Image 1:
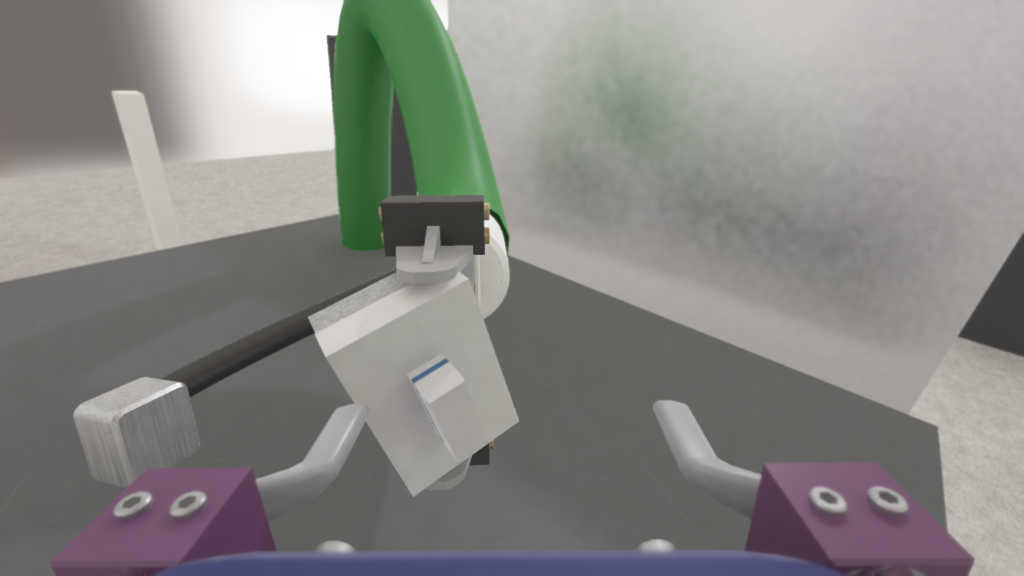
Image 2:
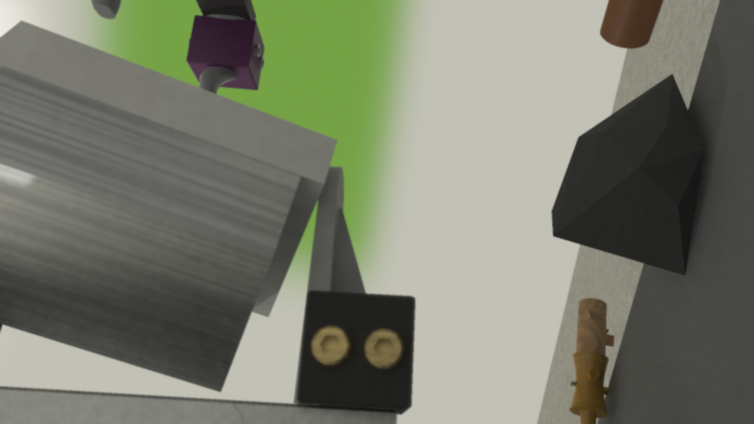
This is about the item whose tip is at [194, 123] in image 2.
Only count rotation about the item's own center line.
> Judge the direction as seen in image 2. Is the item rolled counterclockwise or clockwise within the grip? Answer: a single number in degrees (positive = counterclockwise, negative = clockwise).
-19.2
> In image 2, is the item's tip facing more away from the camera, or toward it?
Away
